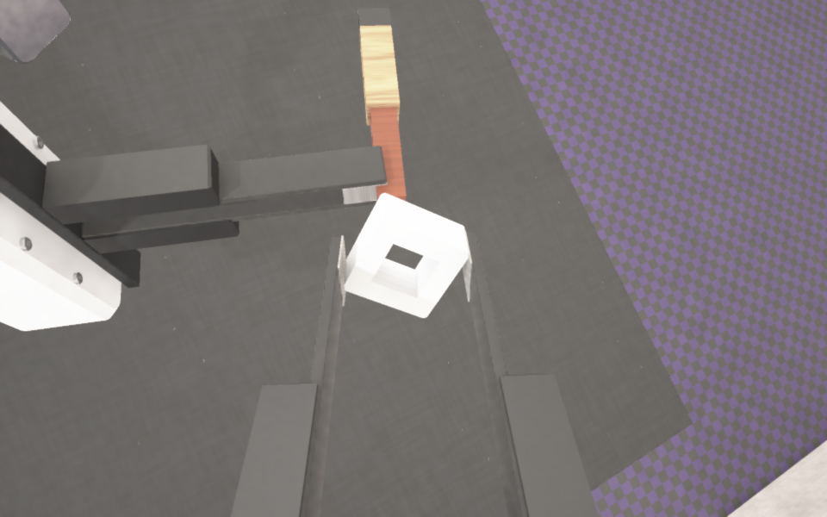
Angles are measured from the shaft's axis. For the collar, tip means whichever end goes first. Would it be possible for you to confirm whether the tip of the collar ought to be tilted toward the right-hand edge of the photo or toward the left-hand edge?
It ought to be tilted toward the left-hand edge.
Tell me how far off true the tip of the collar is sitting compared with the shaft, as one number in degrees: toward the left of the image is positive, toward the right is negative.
-2.6°
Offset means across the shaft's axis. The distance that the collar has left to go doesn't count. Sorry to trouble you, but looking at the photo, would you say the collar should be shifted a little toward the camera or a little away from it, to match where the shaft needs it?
away
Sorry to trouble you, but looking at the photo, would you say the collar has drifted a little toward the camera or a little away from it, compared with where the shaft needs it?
toward
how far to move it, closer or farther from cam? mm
farther, 18.1 mm
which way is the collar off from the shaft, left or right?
right
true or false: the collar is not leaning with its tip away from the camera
false
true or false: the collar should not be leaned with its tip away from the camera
true
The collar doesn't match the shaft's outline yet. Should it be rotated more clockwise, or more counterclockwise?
It should be rotated more counterclockwise.
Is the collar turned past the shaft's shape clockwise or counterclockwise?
clockwise
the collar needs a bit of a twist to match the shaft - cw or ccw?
ccw
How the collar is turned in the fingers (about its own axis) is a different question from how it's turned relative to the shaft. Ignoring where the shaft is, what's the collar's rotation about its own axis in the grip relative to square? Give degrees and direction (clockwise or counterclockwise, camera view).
28.0° clockwise
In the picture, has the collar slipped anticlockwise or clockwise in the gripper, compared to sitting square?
clockwise
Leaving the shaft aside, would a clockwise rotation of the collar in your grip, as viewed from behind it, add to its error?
Yes
